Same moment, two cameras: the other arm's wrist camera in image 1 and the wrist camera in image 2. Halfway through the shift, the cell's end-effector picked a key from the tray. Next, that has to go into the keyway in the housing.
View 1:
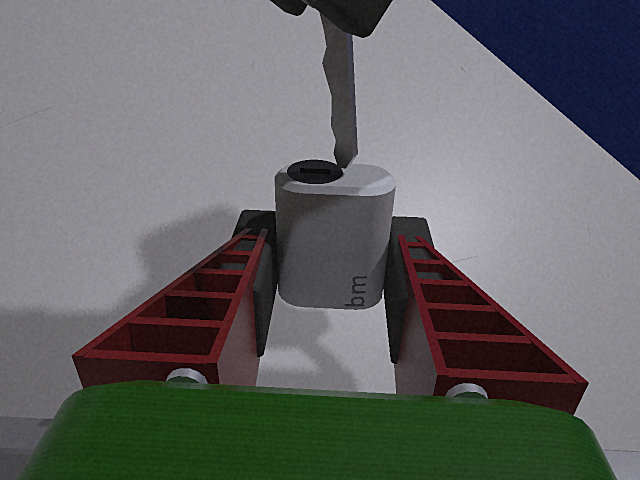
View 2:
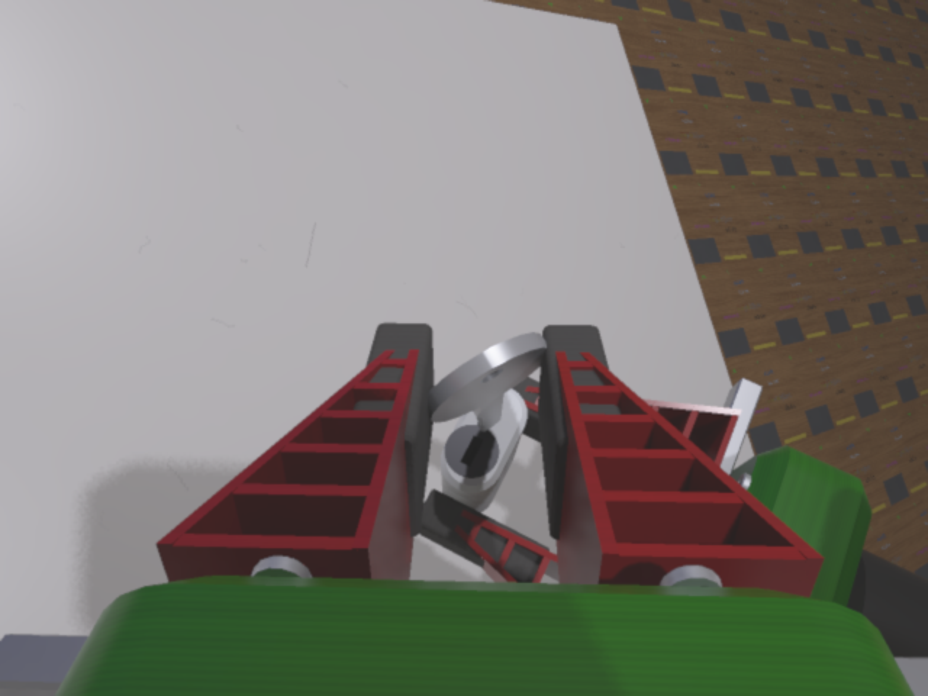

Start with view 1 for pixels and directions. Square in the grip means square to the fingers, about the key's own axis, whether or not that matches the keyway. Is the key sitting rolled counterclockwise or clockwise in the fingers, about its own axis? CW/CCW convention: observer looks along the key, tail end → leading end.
Counterclockwise
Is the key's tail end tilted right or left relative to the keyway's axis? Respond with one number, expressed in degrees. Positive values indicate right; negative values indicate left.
-6
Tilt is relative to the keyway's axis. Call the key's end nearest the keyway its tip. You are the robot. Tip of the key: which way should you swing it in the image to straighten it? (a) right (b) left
b
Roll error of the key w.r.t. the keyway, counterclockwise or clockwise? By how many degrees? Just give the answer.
Clockwise, 33°
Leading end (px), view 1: (344, 166)
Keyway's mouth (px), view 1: (314, 171)
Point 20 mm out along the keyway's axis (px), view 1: (316, 77)
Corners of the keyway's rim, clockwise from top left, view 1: (299, 168), (330, 169), (330, 174), (298, 173)
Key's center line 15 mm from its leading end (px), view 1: (339, 96)
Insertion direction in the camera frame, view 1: [-0.02, 0.83, 0.56]
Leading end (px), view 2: (486, 425)
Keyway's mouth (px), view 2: (471, 451)
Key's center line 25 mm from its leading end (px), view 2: (486, 401)
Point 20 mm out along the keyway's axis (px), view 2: (474, 425)
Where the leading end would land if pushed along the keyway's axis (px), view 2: (486, 427)
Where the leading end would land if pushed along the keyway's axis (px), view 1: (343, 173)
